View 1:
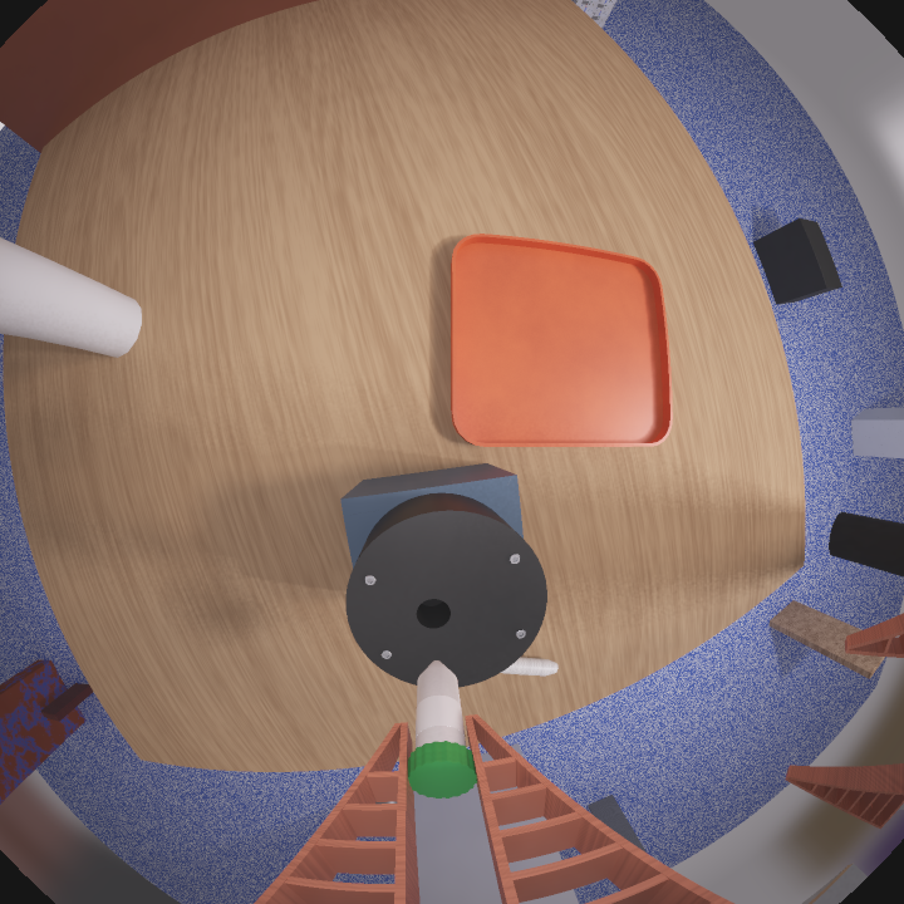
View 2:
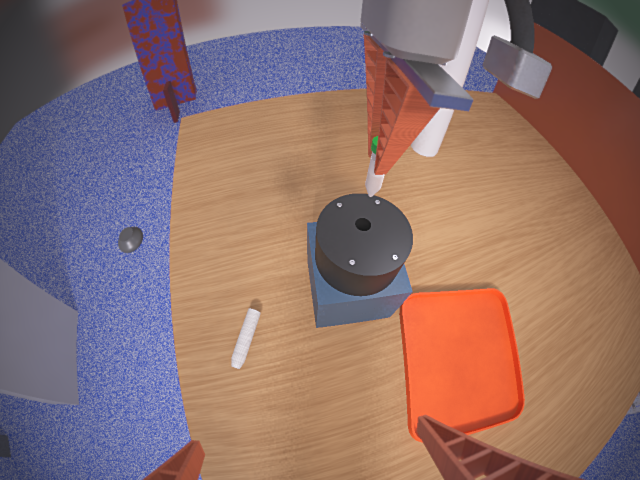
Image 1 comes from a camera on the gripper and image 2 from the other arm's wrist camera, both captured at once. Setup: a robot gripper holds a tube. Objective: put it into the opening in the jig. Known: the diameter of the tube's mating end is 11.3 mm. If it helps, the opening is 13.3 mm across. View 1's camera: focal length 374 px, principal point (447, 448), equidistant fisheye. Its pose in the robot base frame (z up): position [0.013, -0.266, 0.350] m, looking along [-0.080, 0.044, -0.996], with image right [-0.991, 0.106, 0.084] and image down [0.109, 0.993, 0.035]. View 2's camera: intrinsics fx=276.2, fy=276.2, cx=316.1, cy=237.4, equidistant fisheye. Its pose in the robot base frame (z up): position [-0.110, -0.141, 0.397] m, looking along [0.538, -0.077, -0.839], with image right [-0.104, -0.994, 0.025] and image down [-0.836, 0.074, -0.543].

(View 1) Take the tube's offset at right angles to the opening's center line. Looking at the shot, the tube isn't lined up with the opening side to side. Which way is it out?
Left

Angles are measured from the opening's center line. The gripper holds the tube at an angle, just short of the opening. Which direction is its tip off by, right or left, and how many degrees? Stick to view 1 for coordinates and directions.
Right, 2 degrees

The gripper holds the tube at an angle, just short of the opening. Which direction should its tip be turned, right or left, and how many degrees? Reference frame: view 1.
Left, 2 degrees

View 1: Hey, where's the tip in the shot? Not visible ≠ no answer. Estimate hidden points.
(436, 663)

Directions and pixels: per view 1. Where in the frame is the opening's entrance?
(433, 614)

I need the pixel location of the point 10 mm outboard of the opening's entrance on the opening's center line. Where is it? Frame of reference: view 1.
(435, 626)

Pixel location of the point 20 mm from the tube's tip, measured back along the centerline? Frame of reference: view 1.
(438, 704)

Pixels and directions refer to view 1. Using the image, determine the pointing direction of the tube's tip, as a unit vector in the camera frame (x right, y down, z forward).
[-0.05, -0.02, 1.00]

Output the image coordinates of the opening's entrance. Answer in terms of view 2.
(363, 224)

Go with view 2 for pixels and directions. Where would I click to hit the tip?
(370, 195)

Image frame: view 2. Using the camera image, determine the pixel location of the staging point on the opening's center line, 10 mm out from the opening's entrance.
(365, 216)

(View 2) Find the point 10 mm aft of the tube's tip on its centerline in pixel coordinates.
(373, 185)

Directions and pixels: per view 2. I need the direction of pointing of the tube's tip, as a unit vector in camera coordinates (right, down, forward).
[-0.04, 0.57, 0.82]

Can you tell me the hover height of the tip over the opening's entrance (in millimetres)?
34

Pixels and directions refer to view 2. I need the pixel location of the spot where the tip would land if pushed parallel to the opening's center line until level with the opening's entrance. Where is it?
(362, 223)

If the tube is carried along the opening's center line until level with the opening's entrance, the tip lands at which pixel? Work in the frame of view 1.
(431, 614)

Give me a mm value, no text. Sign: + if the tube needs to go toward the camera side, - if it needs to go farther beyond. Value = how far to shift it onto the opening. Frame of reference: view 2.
1

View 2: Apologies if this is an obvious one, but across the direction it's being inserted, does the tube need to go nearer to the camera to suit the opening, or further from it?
nearer
